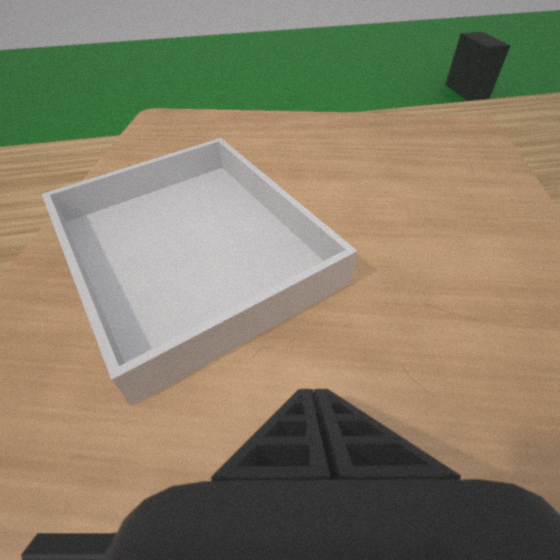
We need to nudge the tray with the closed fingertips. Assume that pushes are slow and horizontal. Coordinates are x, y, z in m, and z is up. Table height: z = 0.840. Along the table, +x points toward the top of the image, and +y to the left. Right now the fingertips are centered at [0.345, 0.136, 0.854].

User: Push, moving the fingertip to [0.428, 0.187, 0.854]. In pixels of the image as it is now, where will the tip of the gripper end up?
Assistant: [207, 255]

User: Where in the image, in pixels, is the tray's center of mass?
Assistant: [190, 242]

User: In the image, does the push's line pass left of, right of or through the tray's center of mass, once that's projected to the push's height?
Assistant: Through it

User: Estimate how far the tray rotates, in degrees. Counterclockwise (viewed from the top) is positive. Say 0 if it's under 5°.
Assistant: 0

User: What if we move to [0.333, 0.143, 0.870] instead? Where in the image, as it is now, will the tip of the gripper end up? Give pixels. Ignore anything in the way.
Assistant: [295, 422]

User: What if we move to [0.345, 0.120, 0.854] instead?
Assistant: [354, 405]

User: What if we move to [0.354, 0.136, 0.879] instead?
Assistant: [315, 348]

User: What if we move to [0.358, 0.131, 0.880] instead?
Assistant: [327, 337]

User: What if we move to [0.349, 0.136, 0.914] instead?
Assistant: [323, 294]

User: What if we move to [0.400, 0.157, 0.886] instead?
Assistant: [258, 244]
